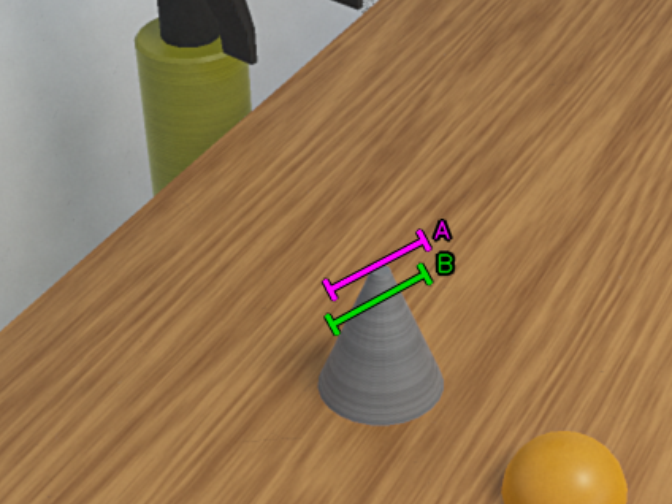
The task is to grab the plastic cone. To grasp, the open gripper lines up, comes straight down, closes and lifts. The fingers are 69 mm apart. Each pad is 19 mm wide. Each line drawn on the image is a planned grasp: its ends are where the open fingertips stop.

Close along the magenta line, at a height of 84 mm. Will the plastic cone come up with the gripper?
No.
